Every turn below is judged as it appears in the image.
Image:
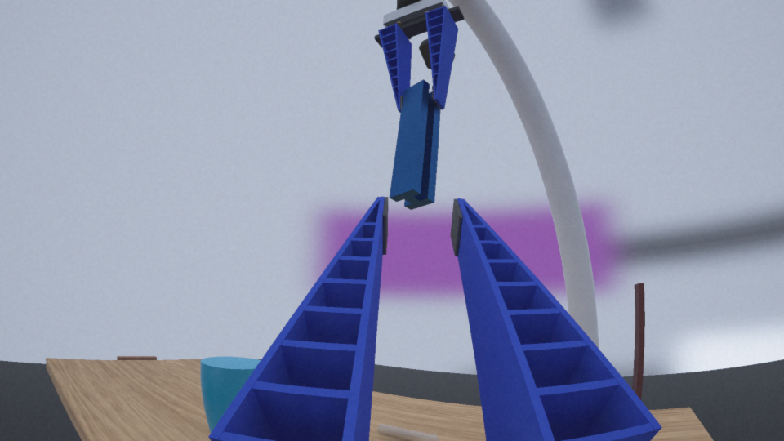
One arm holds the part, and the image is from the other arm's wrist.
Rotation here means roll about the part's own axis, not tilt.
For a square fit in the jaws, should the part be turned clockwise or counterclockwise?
Clockwise
